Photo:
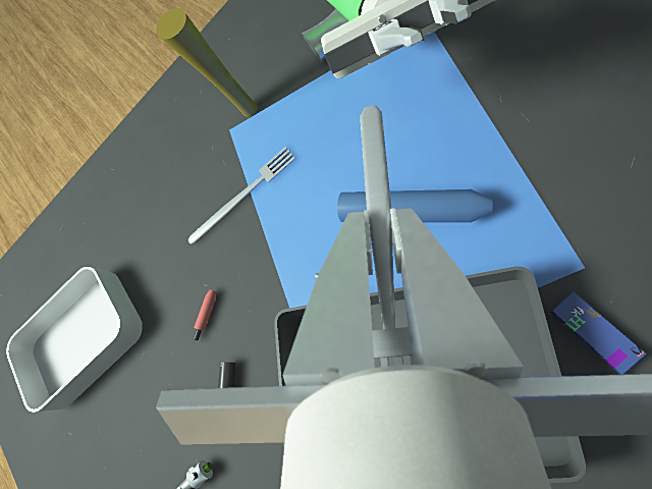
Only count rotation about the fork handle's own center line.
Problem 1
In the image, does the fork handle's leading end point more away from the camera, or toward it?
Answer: Away
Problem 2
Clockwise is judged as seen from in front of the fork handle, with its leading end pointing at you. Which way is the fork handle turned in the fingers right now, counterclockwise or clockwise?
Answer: Clockwise
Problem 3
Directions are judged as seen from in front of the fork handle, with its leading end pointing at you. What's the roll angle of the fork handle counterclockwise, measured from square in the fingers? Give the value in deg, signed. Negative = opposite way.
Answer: -14
